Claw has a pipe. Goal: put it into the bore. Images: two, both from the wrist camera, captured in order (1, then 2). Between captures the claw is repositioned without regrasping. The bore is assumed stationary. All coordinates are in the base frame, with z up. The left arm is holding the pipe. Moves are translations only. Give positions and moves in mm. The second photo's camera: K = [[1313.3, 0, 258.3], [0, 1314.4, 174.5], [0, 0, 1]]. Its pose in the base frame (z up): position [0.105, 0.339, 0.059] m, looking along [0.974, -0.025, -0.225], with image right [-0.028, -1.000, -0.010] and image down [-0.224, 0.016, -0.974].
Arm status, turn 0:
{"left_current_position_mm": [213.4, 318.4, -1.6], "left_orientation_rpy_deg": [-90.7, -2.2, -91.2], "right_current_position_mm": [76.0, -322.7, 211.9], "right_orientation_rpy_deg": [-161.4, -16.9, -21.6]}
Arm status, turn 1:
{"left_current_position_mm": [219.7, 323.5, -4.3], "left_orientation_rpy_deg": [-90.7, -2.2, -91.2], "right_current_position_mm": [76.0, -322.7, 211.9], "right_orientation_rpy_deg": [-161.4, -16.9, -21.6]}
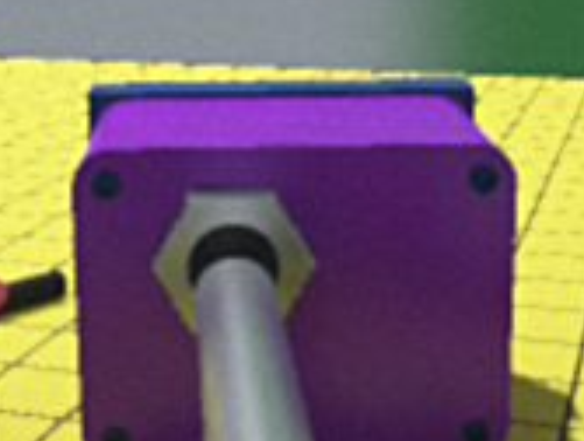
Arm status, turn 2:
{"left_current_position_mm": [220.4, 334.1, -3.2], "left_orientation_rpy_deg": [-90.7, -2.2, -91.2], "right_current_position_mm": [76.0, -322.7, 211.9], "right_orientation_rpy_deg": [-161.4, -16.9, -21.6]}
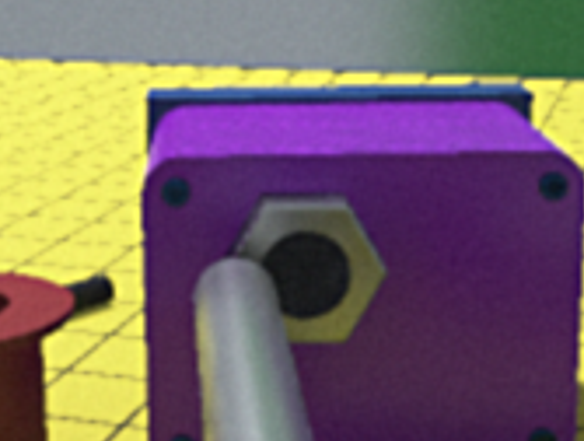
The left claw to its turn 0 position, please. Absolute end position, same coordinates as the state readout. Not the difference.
[213.4, 318.4, -1.6]
